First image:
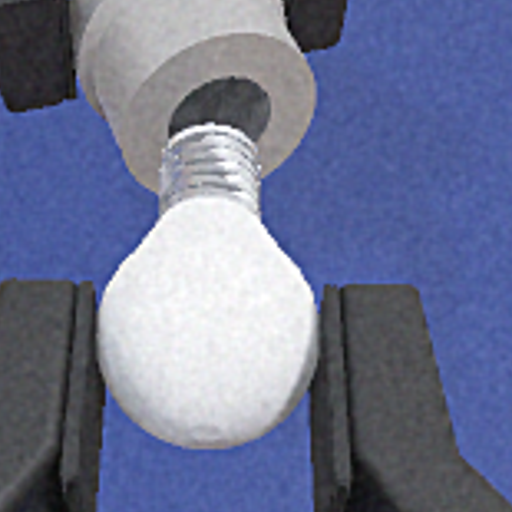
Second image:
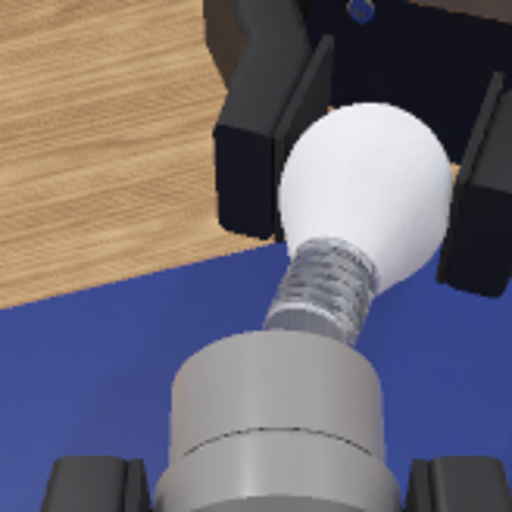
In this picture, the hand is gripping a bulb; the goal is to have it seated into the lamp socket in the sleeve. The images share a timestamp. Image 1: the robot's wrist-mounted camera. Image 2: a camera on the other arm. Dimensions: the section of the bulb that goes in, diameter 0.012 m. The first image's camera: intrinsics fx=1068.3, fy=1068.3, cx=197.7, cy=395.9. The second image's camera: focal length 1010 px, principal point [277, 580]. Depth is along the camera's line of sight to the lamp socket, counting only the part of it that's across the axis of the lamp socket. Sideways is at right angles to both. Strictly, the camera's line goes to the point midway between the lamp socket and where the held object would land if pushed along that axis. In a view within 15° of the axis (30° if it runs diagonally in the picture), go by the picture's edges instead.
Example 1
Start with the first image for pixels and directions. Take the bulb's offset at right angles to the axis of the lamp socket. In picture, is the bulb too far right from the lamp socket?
No
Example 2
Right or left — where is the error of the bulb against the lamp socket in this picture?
Left
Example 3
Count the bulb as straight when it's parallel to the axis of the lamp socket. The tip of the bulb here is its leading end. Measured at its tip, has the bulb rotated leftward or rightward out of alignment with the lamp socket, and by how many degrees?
Rightward, 18.7°
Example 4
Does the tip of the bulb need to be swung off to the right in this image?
No.
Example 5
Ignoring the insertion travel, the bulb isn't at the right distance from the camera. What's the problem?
It's too close to the camera.
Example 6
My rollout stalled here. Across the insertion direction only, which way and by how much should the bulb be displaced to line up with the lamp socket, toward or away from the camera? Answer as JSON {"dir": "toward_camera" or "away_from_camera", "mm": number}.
{"dir": "away_from_camera", "mm": 2.8}
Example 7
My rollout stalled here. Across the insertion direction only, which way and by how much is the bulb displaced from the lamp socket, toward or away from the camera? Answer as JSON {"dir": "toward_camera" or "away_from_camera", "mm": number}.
{"dir": "toward_camera", "mm": 2.8}
